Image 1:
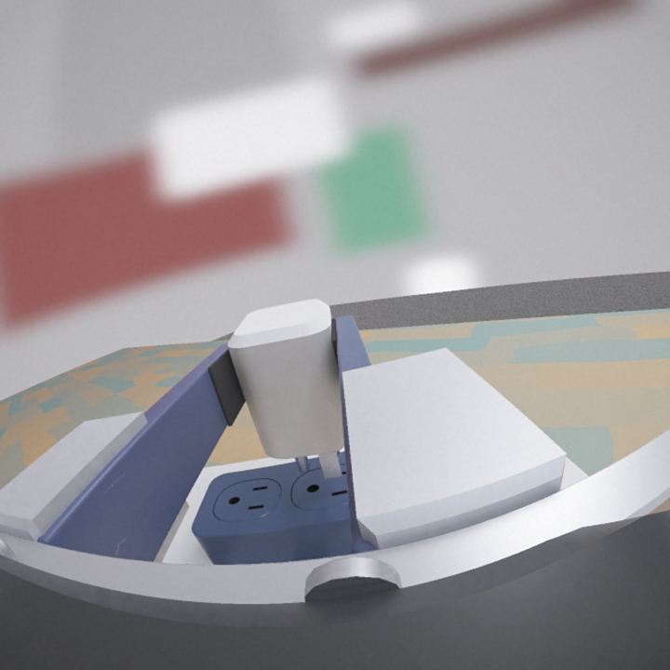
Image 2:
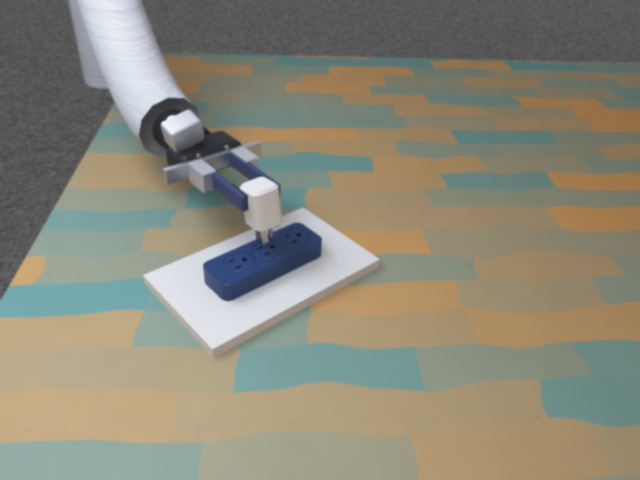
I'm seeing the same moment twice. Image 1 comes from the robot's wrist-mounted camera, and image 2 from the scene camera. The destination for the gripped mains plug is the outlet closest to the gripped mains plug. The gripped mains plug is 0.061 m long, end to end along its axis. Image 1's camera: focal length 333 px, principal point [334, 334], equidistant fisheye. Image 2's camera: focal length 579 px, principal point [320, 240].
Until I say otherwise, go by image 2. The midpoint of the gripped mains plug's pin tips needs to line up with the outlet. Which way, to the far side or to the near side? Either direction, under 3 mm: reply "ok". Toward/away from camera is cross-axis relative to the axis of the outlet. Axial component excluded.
ok
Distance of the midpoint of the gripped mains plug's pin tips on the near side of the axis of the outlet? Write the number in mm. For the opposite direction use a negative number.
-2
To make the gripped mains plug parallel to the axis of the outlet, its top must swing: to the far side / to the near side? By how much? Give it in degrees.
4 deg to the near side
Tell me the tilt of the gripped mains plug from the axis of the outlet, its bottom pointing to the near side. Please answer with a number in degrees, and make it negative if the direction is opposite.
4
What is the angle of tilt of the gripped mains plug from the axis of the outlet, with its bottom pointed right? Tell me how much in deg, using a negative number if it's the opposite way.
6
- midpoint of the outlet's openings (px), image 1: [327, 485]
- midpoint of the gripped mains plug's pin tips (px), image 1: [319, 467]
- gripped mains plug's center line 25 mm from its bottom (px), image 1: [305, 415]
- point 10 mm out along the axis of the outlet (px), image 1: [321, 466]
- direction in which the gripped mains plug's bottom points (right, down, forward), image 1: [0.18, 0.92, 0.34]
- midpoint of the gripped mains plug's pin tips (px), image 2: [266, 238]
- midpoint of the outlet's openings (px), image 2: [267, 248]
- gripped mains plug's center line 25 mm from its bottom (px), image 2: [263, 217]
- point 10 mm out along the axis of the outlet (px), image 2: [267, 241]
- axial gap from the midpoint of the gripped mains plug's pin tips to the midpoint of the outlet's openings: 12 mm
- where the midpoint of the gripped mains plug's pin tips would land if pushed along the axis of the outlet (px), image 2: [266, 247]
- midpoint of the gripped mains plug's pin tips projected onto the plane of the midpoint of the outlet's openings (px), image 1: [327, 489]
